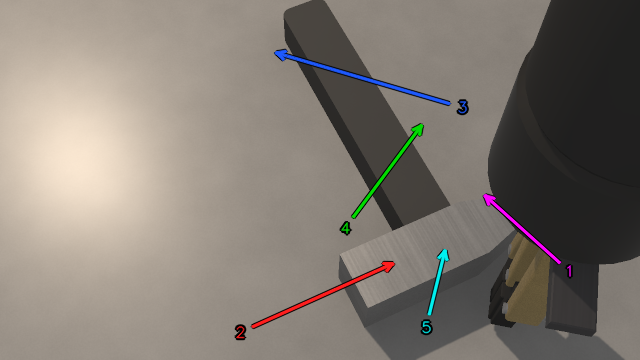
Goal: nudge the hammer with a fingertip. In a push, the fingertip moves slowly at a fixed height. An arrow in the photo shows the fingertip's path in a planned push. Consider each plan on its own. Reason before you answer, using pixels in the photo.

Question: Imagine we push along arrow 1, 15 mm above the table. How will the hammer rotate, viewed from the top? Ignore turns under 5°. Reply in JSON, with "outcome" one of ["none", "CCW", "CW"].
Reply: Center of mass: [429, 241]
Path: [559, 262] to [485, 196]
Looking along the push, its line passes 39 mm right of the center of mass.
Pushing on the right turns it counterclockwise.
Answer: {"outcome": "CCW"}

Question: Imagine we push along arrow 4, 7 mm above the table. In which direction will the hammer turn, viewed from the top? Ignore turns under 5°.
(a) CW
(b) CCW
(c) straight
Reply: Center of mass: [429, 241]
Path: [353, 216] to [421, 125]
Looking along the push, its line passes 39 mm left of the center of mass.
Pushing on the left turns it clockwise.
Answer: a
